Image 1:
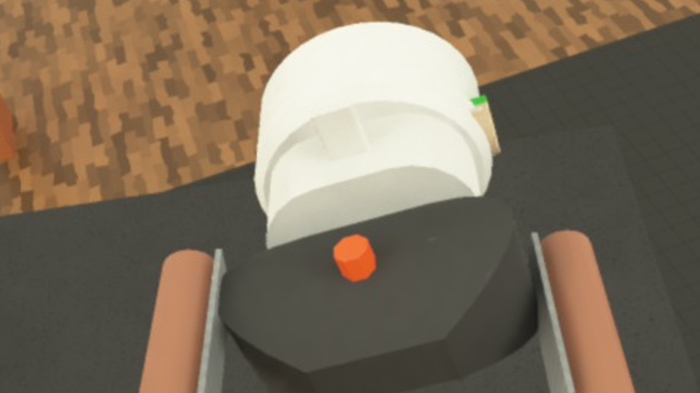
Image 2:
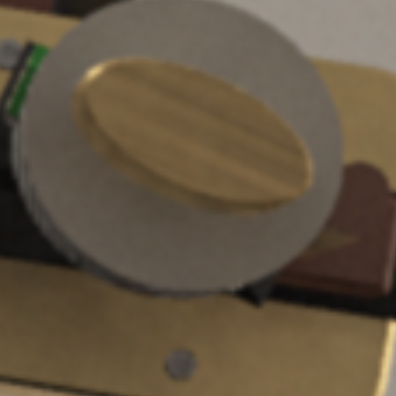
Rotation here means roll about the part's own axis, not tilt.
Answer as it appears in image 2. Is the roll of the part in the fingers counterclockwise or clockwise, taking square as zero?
clockwise
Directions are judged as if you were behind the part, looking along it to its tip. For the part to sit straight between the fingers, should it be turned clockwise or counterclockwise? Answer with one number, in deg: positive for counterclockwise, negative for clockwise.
-16
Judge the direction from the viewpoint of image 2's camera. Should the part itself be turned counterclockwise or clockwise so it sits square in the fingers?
counterclockwise
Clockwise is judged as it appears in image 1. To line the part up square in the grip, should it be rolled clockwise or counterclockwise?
clockwise
